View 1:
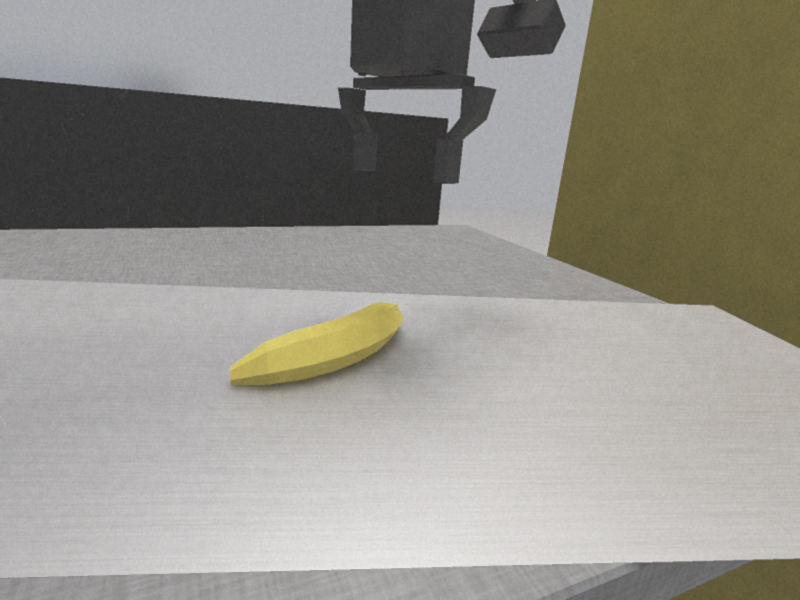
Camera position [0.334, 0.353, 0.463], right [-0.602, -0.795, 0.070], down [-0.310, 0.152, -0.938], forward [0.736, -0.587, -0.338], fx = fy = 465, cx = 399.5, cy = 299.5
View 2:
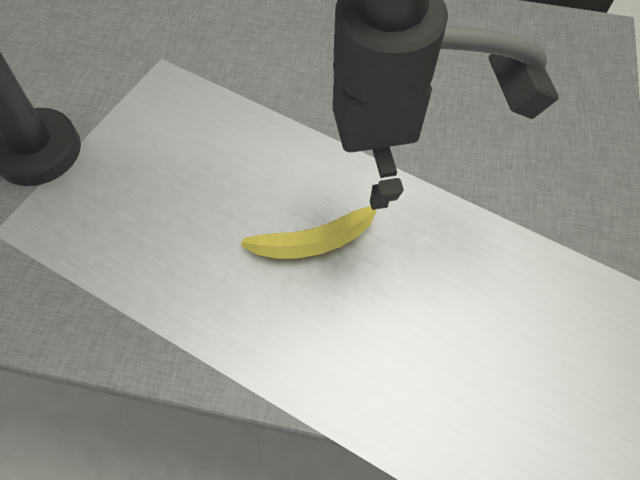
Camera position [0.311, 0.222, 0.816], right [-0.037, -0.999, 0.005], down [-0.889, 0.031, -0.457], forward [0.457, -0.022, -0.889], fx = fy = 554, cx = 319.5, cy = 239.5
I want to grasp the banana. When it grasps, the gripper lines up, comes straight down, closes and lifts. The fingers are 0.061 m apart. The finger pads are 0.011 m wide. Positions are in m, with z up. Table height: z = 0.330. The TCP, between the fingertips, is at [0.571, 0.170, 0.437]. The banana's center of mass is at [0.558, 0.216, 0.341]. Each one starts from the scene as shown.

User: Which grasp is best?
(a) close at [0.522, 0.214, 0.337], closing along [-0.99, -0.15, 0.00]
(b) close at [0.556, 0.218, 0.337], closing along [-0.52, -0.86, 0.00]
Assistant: (b)
